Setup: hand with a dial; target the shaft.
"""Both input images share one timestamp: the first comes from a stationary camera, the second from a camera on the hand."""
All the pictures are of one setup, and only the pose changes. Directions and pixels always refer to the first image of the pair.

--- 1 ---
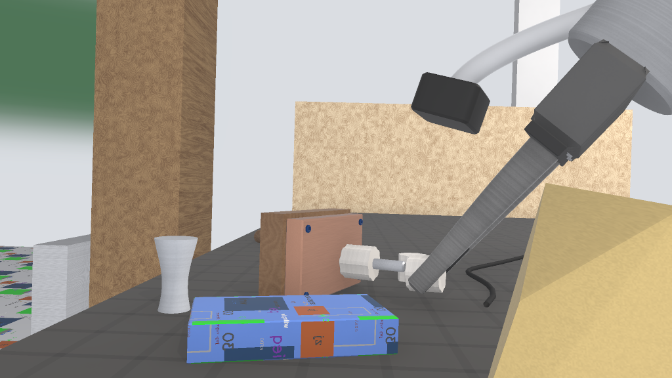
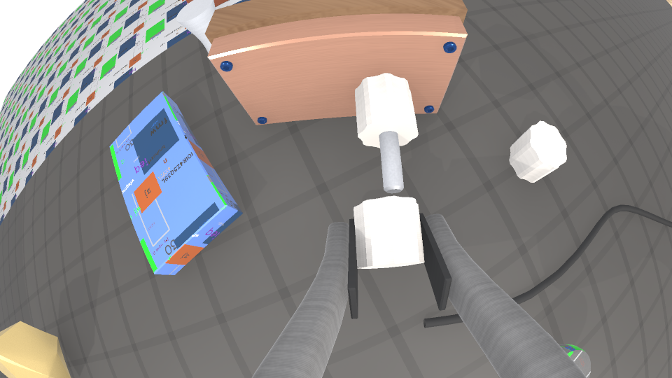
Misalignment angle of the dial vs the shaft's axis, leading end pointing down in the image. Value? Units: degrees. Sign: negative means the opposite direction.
3

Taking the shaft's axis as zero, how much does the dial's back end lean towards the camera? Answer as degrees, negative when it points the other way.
-1

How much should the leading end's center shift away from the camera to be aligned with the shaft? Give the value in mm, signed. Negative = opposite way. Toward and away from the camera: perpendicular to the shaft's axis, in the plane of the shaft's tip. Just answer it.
2

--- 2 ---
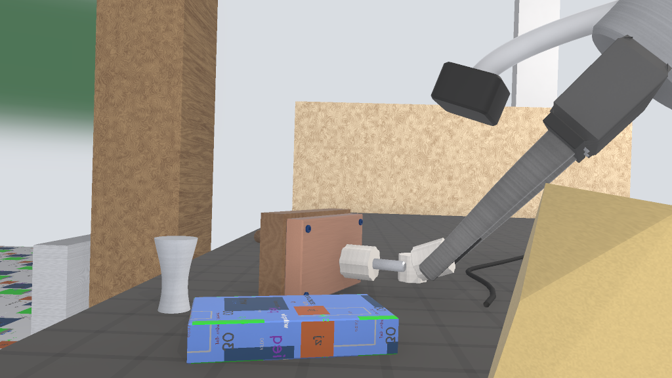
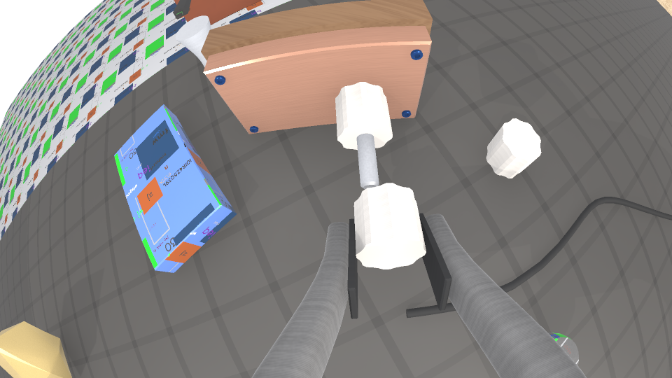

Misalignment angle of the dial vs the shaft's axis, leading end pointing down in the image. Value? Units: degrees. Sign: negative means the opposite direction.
20

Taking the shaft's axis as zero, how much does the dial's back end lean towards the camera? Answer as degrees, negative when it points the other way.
4

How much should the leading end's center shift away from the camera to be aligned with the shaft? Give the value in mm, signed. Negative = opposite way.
-5
